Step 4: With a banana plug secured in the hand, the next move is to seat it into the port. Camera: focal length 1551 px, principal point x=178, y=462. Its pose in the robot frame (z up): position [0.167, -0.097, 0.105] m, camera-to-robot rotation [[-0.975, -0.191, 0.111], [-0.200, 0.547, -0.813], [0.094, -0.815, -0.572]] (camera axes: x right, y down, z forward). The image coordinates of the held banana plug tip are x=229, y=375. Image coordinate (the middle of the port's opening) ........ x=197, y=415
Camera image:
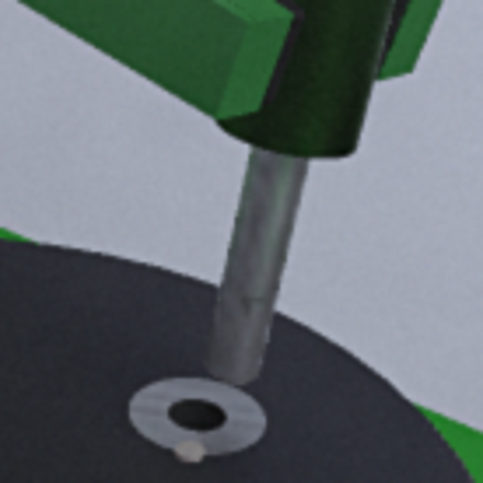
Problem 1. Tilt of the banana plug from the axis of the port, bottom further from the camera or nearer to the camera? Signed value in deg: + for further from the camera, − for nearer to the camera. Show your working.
Bottom at x=229, y=375
20 mm back along its center line: x=292, y=101
If it were straight, that would be at x=265, y=106
The difference has a component of 10.6 px further from the camera
At about 5.95 px/mm, that's 10.6 / 5.95 = 1.8 mm
Its rear end leans asin(1.8 / 20) = 5° that way, so its bottom points nearer to the camera
Final answer: -5

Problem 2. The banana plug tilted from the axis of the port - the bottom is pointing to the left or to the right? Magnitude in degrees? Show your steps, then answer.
Bottom at x=229, y=375
20 mm back along its center line: x=292, y=101
If it were straight, that would be at x=265, y=106
The difference has a component of 26.7 px to the right
At about 15.76 px/mm, that's 26.7 / 15.76 = 1.7 mm
Its rear end leans asin(1.7 / 20) = 5° that way, so its bottom points to the left
Final answer: Left, 5°

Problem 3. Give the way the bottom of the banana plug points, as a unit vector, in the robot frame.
[0.07, 0.10, -0.99]

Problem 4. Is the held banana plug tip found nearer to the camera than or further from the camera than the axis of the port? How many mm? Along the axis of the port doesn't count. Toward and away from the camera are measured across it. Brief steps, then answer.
Bottom at x=229, y=375, port at x=197, y=415
Gap along the axis ≈ 3.1 mm
Pushed straight in, it lands at x=224, y=412
Its miss has a component of 6.6 px further from the camera
Scale that way ≈ 7.64 px/mm
Offset = 6.6 / 7.64 = 0.9 mm
Final answer: Further, 0.9 mm

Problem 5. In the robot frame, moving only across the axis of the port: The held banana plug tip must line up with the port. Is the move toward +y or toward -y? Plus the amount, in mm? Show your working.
Move to the right ≈ -1.9 mm, along [-0.99, -0.12, 0.00]
Move further from the camera ≈ -0.9 mm, along [0.12, -0.99, 0.00]
y: -1.9 × -0.12 + -0.9 × -0.99 = 1.1 mm
Final answer: +y, 1.1 mm

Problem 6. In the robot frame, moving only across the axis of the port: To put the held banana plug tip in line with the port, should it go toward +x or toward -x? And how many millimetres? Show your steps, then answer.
Move to the right ≈ -1.9 mm, along [-0.99, -0.12, 0.00]
Move further from the camera ≈ -0.9 mm, along [0.12, -0.99, 0.00]
x: -1.9 × -0.99 + -0.9 × 0.12 = 1.8 mm
Final answer: +x, 1.8 mm
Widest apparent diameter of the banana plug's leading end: 40 px
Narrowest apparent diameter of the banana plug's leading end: 17 px
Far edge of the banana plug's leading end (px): x=230, y=367
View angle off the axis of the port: 57°
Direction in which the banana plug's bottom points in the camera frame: [-0.19, 0.85, 0.50]
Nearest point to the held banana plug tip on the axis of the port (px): x=201, y=378
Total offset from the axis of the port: 2.1 mm
